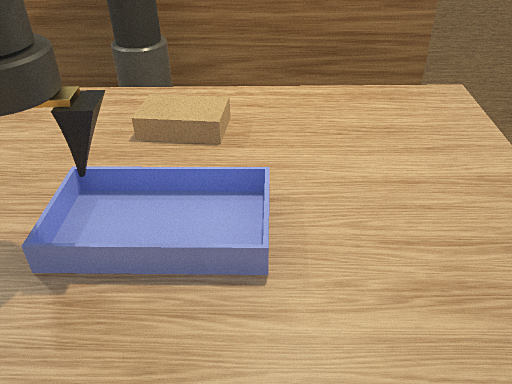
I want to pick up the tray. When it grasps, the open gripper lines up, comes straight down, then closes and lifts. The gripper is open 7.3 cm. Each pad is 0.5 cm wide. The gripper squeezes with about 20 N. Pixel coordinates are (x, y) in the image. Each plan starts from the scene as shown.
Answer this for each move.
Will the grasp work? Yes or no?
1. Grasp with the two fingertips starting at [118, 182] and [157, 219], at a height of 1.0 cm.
No
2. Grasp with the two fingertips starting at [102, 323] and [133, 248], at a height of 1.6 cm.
Yes
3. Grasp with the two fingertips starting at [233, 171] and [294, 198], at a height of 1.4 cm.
No
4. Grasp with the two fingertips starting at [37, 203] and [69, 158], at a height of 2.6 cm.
No
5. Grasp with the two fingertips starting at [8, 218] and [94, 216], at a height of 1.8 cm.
Yes
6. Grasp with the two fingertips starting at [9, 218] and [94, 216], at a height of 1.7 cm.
Yes
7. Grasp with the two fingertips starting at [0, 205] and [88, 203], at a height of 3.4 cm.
No
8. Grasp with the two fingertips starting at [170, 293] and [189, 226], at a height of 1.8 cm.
Yes
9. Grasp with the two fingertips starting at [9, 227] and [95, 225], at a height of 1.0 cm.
Yes
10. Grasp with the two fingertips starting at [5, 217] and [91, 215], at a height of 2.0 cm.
Yes
